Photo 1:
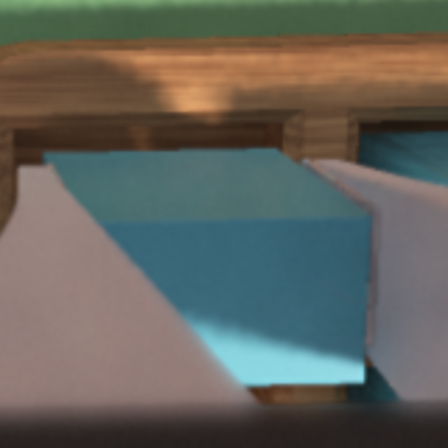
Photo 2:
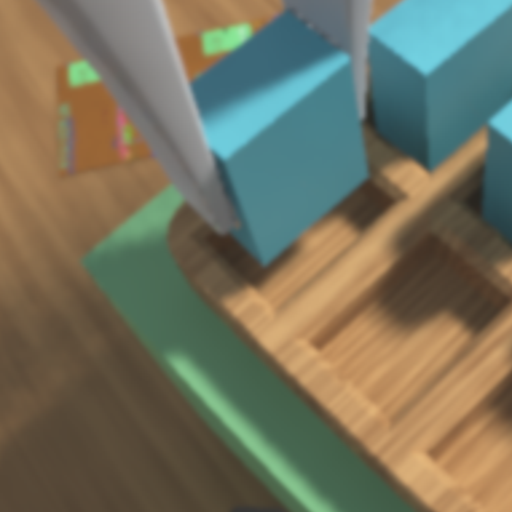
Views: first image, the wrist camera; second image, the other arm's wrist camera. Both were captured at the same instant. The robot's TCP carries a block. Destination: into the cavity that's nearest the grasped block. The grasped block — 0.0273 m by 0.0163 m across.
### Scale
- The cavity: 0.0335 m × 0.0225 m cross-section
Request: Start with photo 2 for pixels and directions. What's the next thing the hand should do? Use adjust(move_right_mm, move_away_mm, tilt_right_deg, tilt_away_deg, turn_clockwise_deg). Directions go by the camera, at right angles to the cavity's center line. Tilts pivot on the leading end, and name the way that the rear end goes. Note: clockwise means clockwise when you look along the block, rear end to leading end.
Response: adjust(0.6, -1.3, 0, 0, 0)
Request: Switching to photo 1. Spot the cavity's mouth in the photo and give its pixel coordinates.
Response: (149, 218)
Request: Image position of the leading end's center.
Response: (158, 218)
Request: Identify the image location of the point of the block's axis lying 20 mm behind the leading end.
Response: (189, 258)
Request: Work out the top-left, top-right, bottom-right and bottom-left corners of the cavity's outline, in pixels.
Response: (13, 131), (288, 125), (281, 303), (13, 309)
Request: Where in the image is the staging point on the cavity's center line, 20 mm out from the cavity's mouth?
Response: (177, 257)
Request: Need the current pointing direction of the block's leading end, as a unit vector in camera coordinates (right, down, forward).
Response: [0.00, -0.23, 0.97]
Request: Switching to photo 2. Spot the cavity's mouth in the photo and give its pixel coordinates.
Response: (298, 216)
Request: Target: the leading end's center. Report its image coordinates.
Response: (289, 195)
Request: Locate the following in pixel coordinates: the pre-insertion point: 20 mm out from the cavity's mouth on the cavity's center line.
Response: (283, 163)
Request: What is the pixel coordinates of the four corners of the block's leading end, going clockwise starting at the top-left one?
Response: (211, 214), (313, 130), (368, 176), (264, 266)
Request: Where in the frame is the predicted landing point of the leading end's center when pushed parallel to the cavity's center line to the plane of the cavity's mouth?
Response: (294, 211)
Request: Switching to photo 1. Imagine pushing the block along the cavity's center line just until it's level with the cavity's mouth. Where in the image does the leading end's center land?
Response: (149, 207)
